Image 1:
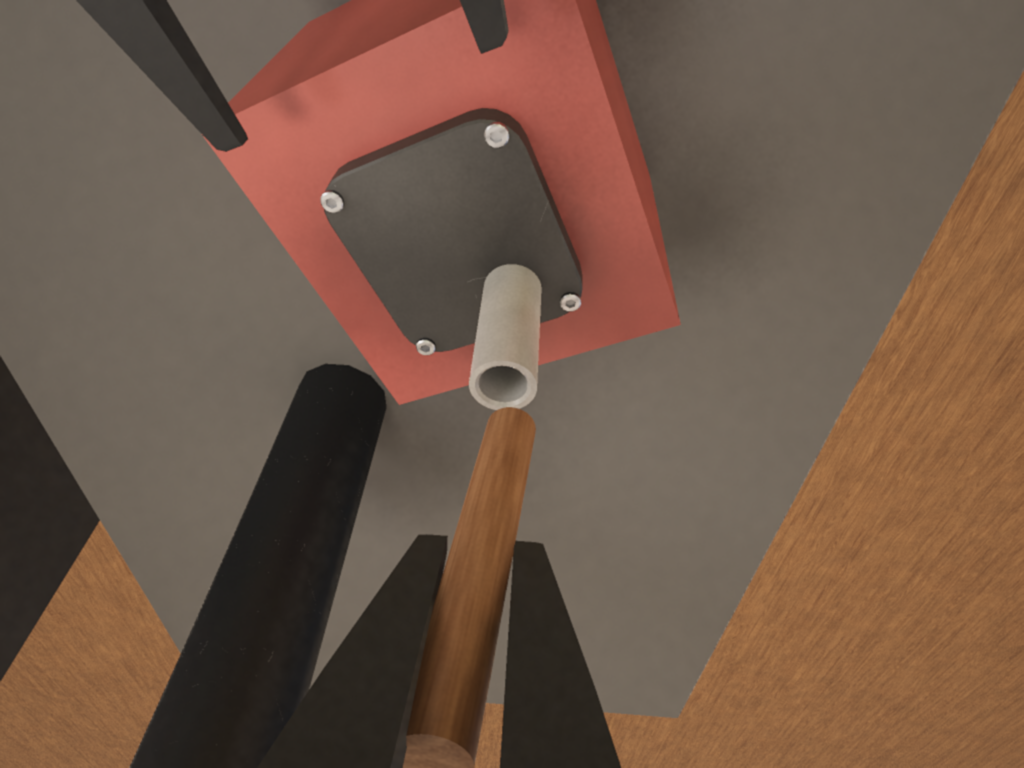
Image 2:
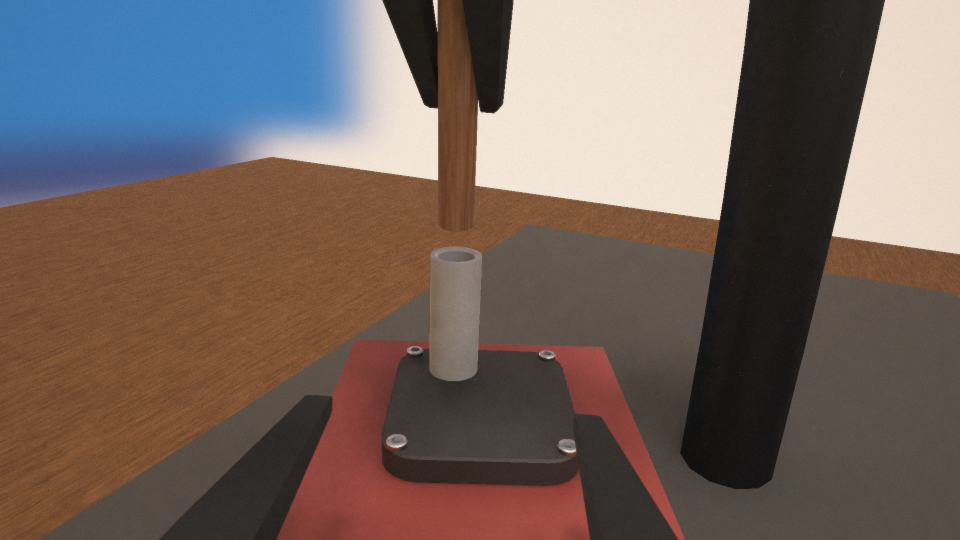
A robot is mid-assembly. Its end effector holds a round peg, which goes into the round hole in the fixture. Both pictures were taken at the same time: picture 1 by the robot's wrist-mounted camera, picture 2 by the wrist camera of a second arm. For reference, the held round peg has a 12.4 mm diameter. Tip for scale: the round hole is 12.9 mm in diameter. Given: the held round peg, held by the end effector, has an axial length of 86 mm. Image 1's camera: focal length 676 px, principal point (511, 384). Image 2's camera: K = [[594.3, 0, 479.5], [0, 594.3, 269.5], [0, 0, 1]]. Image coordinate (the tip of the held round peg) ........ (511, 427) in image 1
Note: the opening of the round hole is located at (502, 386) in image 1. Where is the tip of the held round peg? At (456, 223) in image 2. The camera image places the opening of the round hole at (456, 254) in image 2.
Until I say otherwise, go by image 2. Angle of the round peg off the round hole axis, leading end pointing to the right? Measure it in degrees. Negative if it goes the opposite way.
1
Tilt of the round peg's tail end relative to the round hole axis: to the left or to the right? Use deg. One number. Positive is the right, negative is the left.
-1
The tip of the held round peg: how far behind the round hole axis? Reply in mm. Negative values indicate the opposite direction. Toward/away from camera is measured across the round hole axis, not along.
6.0
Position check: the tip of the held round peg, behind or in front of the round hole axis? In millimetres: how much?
Behind, 6.0 mm
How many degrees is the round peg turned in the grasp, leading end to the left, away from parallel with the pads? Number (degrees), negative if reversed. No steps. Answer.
5
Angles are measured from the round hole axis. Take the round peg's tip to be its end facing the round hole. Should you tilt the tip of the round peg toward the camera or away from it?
toward
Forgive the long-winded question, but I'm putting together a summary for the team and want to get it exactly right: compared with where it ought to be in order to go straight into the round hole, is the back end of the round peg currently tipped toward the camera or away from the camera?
Toward
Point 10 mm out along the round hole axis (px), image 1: (500, 413)
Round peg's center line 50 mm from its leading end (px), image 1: (476, 576)
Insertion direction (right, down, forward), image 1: [0.06, -0.67, 0.74]
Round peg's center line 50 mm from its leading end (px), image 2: (458, 76)
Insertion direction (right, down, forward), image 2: [-0.04, 0.94, 0.35]
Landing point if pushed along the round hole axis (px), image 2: (455, 249)
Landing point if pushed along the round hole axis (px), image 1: (513, 401)
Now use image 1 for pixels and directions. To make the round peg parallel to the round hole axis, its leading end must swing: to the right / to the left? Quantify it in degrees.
Left, 5°
